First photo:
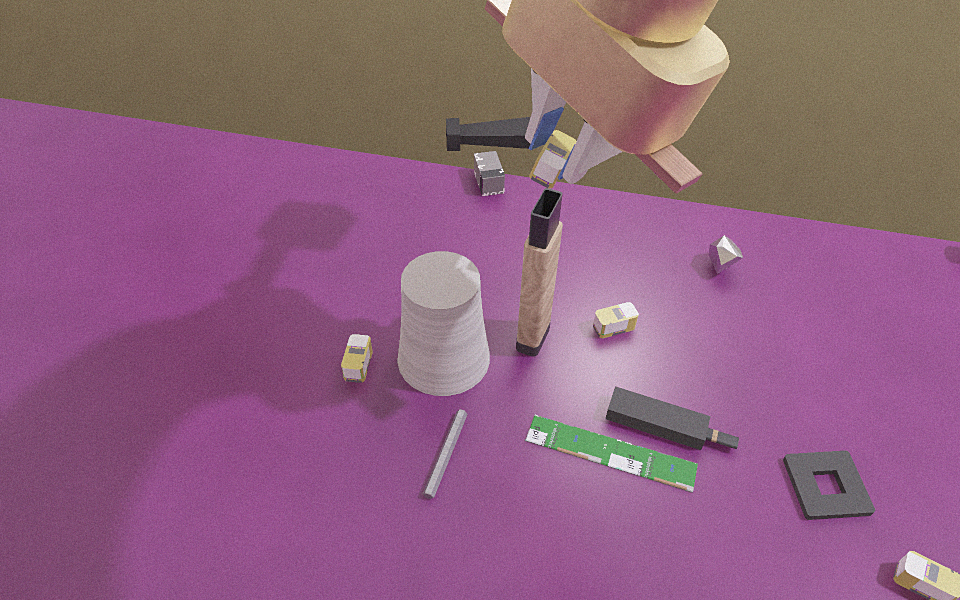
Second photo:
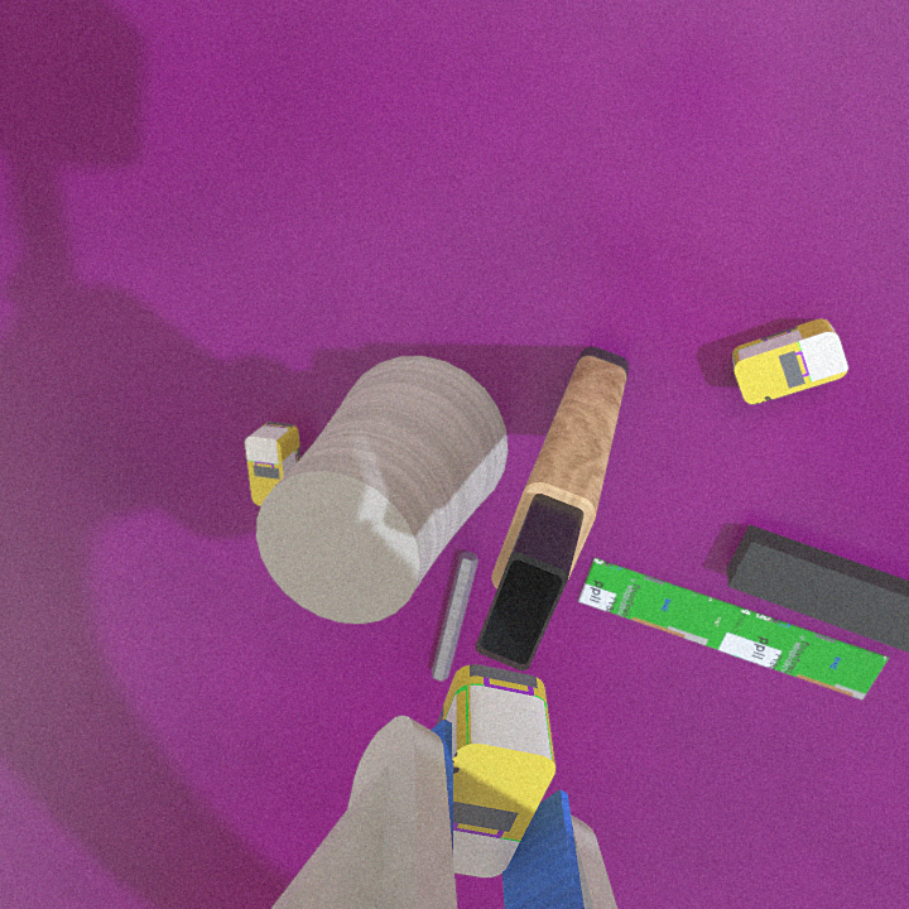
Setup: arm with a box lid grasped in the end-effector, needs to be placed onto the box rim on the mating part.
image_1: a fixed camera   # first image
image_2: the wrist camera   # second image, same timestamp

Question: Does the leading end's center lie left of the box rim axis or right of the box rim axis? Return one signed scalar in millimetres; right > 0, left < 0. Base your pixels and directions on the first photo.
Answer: -1.1
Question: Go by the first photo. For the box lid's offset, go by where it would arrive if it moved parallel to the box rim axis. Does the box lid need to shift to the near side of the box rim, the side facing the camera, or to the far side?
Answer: far
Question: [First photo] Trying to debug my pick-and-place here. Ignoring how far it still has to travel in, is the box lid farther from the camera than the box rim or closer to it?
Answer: Closer
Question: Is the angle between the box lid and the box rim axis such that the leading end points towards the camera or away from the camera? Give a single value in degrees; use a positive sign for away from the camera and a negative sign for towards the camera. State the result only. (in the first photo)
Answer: +4.7
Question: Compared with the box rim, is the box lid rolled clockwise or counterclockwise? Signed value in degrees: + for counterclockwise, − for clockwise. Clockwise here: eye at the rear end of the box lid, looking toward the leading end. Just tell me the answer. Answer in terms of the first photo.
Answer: +0.2
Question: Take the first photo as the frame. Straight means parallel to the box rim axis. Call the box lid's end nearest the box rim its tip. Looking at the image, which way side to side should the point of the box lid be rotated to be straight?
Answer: Right
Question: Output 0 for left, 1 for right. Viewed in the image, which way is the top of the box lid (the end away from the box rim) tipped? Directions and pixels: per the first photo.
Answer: 1
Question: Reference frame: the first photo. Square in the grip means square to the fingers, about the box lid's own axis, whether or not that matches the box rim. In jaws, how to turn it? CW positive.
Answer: +25.7°
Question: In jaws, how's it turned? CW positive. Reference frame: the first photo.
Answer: -25.7°
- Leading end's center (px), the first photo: [548, 168]
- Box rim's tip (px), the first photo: [546, 203]
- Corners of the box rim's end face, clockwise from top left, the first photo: [545, 187], [563, 192], [548, 219], [529, 214]
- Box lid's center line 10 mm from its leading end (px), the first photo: [555, 155]
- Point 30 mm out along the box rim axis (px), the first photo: [551, 158]
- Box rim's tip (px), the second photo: [519, 613]
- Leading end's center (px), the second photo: [479, 731]
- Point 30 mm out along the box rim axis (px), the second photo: [480, 733]
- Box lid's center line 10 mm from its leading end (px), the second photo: [481, 788]
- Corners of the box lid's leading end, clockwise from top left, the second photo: [460, 659], [550, 677], [495, 795], [414, 780]
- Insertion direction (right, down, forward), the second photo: [0.27, -0.40, 0.88]
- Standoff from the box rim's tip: 26.1 mm
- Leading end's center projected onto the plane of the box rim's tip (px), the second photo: [513, 628]
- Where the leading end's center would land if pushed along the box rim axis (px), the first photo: [544, 207]
